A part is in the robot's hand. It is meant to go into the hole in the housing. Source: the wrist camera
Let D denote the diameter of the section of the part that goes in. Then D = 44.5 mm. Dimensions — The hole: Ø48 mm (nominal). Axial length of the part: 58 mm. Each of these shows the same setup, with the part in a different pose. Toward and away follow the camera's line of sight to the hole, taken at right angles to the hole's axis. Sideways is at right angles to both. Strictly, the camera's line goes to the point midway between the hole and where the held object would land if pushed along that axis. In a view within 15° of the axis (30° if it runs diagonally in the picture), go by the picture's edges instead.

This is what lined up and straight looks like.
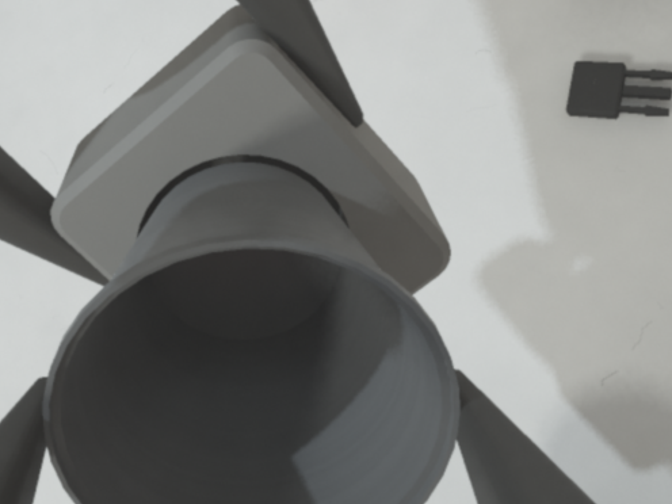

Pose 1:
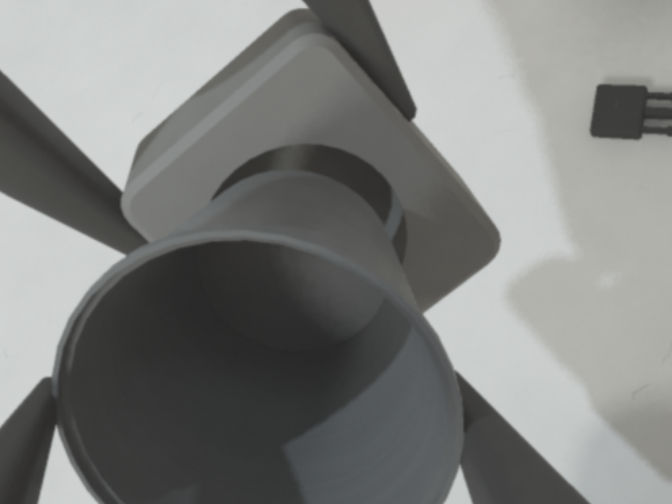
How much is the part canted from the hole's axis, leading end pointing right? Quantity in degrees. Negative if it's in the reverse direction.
10.8

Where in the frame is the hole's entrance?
(303, 241)

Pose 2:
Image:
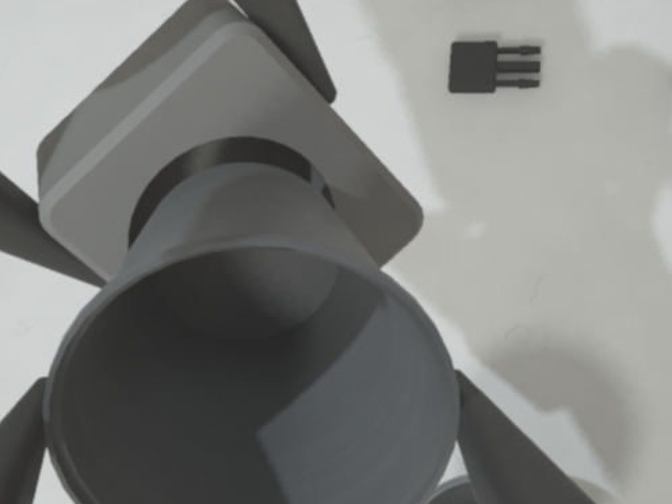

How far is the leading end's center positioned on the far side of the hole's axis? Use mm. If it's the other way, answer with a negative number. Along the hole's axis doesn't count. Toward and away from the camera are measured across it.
3

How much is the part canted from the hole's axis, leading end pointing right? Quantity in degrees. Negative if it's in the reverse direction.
11.0

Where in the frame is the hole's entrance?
(234, 236)

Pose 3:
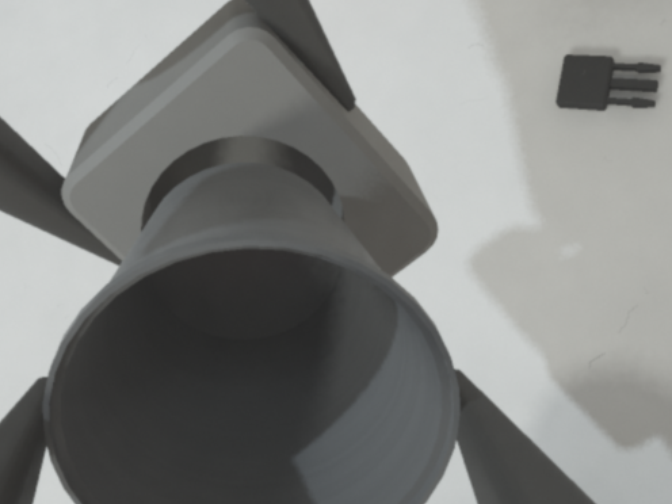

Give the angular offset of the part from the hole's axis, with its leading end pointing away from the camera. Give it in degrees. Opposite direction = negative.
0.0

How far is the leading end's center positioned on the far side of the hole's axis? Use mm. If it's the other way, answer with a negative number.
-1

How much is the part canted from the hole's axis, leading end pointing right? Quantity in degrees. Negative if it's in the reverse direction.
0.1

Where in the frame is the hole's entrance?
(243, 231)

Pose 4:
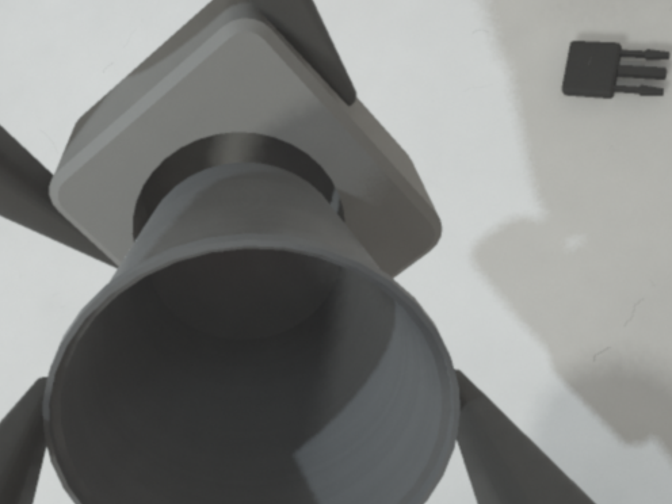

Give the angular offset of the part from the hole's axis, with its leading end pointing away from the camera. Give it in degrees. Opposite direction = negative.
1.2

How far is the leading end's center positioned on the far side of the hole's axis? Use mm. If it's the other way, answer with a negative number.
3

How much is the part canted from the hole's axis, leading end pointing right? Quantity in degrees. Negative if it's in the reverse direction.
-0.1

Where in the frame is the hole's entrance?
(238, 230)
